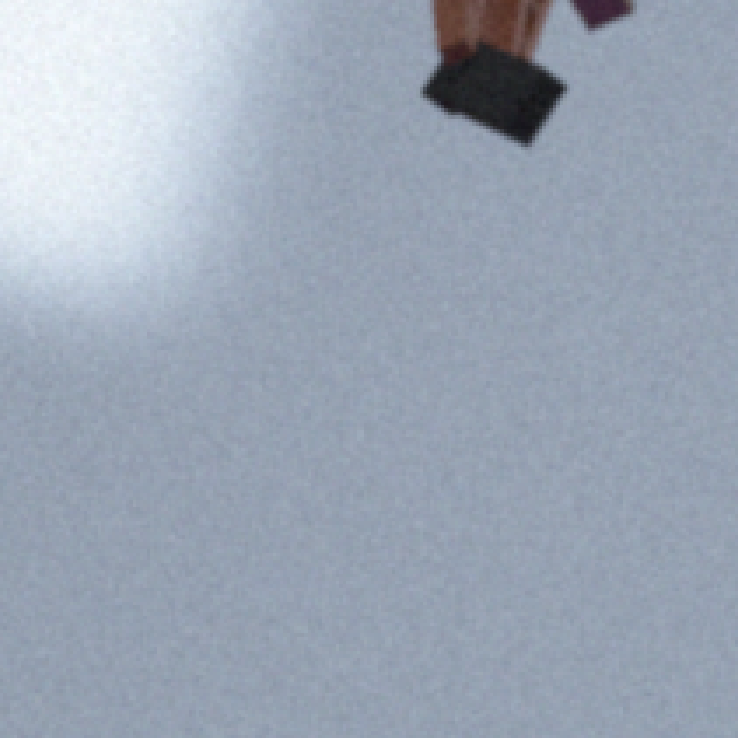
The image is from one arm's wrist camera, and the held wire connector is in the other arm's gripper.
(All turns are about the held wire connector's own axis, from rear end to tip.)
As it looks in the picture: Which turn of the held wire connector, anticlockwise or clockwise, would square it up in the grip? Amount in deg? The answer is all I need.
Clockwise, 18 degrees
